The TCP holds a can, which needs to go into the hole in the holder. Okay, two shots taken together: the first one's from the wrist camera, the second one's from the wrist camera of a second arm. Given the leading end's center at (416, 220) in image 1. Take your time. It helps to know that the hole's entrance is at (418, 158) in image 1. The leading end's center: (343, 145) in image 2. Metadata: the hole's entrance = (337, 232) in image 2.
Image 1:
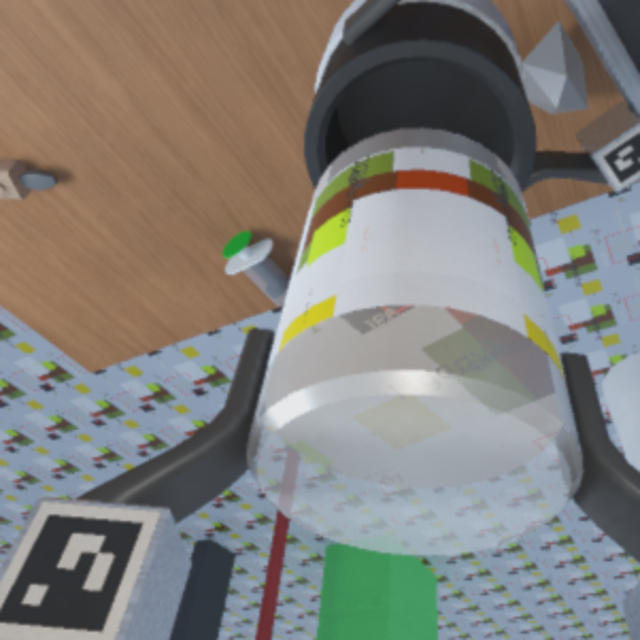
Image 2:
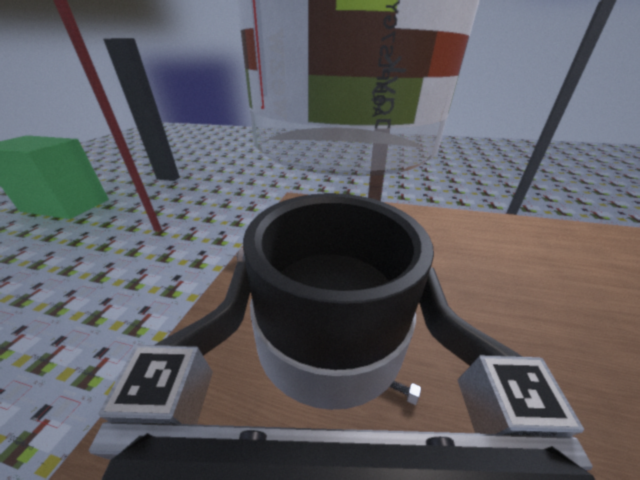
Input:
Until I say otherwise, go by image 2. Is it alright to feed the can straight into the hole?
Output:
Yes. It's lined up and straight, so push it straight in.
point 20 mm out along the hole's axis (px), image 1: (417, 198)
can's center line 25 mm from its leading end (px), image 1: (415, 291)
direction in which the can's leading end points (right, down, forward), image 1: [0.07, -0.65, 0.75]
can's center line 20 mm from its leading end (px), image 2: (349, 62)
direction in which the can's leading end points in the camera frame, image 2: [-0.02, 0.82, 0.57]
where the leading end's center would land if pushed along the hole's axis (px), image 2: (337, 232)
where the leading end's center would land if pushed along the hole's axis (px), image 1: (418, 158)
